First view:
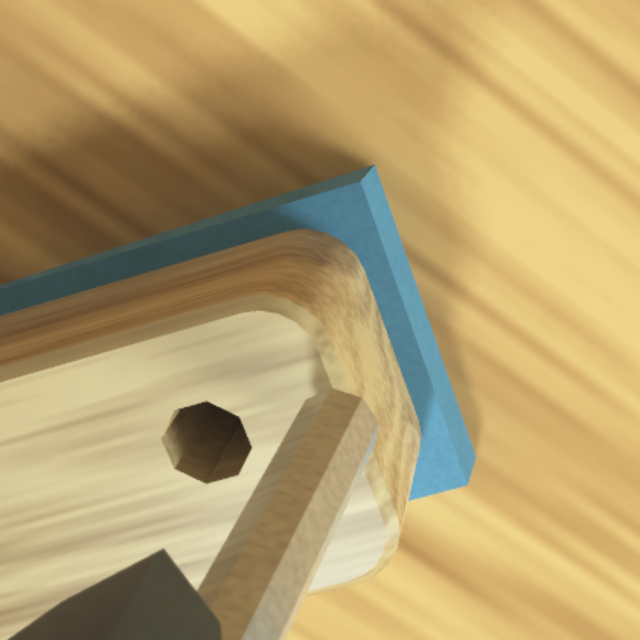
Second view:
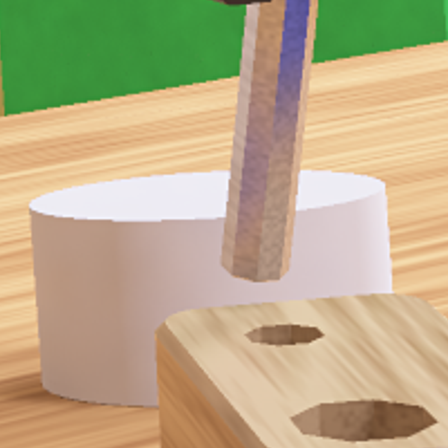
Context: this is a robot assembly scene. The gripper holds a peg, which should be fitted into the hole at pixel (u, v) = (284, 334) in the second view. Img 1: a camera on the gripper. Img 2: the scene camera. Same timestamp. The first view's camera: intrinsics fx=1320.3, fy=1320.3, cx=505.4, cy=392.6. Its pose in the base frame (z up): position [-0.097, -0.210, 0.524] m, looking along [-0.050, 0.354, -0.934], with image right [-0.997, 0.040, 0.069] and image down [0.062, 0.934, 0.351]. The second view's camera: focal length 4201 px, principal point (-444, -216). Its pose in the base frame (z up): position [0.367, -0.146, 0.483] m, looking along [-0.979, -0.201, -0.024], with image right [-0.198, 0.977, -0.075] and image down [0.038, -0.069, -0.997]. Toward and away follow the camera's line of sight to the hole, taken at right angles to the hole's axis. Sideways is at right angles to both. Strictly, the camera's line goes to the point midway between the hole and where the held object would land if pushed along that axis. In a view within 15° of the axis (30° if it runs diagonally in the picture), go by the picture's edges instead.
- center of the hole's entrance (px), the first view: (206, 443)
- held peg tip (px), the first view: (340, 422)
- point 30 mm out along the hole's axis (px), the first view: (103, 618)
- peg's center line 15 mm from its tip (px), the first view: (289, 523)
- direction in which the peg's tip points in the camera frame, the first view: [0.17, -0.51, 0.84]
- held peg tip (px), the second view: (254, 270)
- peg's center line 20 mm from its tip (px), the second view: (272, 96)
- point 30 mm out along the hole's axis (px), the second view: (271, 53)
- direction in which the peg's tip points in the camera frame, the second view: [-0.05, 0.96, 0.29]
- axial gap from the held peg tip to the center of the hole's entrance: 4 mm
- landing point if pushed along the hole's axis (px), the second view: (255, 301)
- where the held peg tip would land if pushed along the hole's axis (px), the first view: (346, 406)

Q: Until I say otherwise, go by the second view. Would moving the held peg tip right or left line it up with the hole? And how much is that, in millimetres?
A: right, 3 mm

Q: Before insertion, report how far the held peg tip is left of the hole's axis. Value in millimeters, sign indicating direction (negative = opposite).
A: 3

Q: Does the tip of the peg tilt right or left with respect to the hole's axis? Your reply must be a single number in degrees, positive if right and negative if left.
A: -8

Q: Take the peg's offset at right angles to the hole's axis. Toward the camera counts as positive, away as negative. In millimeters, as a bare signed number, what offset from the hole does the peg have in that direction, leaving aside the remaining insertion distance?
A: -13

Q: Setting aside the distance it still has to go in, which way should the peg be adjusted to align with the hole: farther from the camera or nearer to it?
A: Nearer

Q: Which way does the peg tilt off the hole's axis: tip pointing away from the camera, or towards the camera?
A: away

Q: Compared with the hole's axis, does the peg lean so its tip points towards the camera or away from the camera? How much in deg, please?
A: away, 8 degrees

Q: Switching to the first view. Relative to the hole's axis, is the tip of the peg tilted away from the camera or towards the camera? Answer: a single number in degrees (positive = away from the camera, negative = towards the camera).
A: -11

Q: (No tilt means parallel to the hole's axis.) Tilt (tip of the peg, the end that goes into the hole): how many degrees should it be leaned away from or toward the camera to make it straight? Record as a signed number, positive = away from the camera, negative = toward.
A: 11°

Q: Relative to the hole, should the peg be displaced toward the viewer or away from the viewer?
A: Away from the viewer

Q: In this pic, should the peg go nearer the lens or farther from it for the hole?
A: Farther
